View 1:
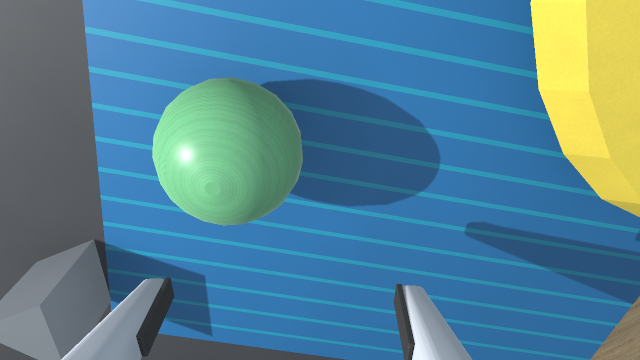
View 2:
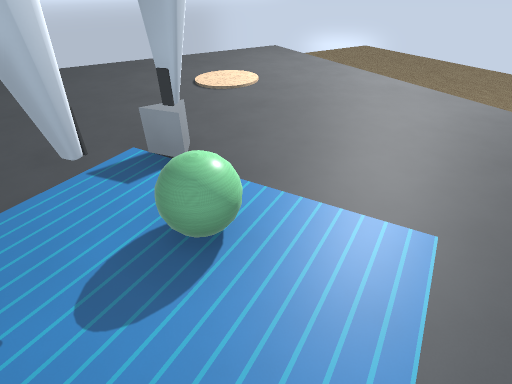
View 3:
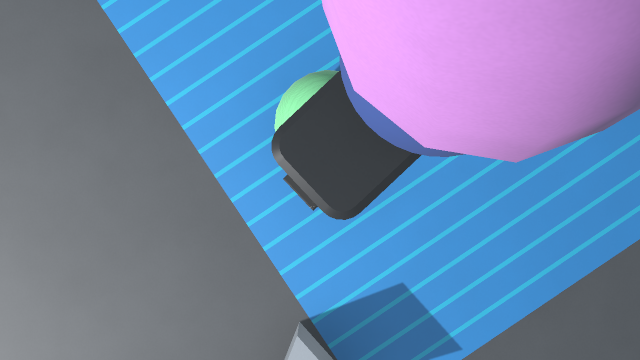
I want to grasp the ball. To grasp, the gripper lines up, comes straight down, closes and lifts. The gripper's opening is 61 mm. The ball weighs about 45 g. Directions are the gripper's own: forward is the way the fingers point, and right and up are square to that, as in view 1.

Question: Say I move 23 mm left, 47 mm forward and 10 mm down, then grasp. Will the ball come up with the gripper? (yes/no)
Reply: no

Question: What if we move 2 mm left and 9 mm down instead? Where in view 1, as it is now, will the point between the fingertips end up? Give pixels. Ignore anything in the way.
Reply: (275, 312)
